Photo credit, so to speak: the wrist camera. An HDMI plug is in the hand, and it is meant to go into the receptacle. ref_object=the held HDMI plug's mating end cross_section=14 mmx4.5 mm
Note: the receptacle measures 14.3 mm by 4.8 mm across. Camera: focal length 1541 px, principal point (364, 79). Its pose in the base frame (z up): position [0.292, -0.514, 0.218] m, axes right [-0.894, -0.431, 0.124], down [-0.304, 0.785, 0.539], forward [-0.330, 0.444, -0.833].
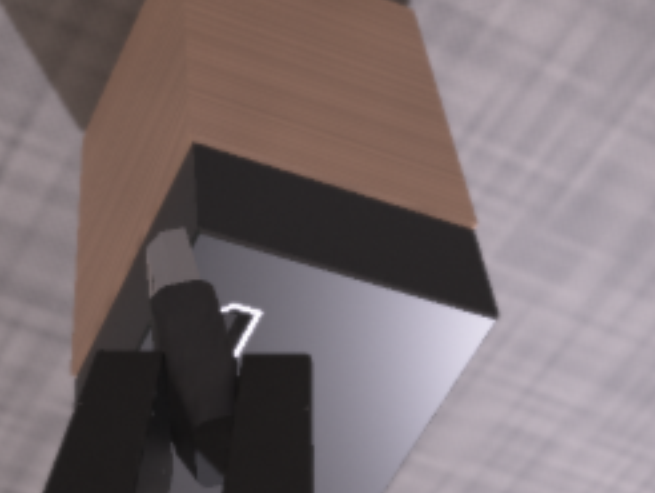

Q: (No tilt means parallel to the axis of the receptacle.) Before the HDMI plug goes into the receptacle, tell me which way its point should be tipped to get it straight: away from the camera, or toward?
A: Away

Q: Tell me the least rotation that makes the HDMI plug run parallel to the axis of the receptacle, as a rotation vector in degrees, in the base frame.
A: [0, 11, 0]

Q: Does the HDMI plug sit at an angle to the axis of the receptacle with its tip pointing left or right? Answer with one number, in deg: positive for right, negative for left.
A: -10

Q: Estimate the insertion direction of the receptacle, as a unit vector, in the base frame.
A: [0.00, 0.00, -1.00]

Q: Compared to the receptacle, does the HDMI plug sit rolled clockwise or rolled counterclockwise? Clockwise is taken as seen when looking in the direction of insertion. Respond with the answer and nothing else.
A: counterclockwise

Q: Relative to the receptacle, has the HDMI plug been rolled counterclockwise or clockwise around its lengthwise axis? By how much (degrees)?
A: counterclockwise, 25 degrees

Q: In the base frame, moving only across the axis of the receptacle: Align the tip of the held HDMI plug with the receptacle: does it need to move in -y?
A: no

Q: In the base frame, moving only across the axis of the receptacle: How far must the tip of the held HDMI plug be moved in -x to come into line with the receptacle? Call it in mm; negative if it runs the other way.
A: 11

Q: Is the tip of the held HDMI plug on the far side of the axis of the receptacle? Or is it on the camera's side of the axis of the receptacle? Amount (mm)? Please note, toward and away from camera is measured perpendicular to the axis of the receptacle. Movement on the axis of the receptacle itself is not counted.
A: camera's side, 16 mm

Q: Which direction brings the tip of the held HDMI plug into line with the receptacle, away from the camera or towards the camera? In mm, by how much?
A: away, 16 mm
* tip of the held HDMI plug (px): (167, 274)
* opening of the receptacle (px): (214, 350)
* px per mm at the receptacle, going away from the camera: 6.1
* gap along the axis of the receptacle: 4 mm
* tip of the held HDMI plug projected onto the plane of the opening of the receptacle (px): (166, 250)
